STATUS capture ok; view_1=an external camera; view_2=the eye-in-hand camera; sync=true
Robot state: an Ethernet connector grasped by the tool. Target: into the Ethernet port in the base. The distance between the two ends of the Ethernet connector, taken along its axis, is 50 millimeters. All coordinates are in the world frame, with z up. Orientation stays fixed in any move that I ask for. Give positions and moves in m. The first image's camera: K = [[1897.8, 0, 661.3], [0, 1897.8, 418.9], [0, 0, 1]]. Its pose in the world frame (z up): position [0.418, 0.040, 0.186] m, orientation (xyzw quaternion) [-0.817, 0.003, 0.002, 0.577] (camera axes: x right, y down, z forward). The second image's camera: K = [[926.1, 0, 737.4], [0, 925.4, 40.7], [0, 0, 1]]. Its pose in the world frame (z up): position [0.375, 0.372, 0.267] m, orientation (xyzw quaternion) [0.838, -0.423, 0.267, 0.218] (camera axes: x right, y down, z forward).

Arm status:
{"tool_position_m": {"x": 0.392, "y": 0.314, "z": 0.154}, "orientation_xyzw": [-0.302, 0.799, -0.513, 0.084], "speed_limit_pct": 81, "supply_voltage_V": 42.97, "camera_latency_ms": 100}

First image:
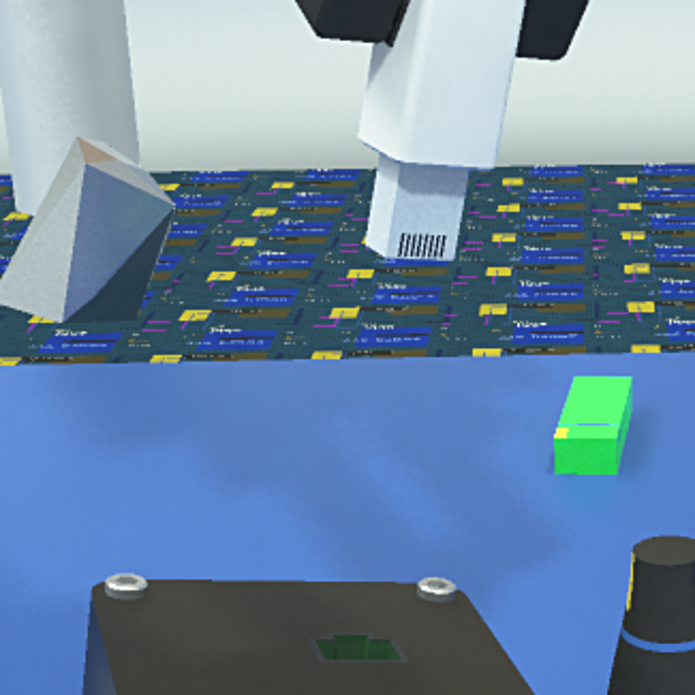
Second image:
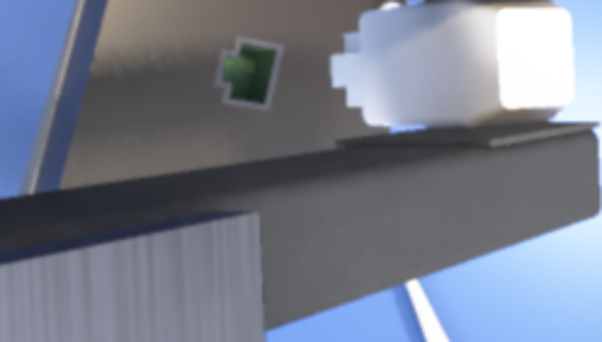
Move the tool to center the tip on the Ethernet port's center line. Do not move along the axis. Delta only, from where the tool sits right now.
{"x": 0.000, "y": 0.000, "z": 0.000}
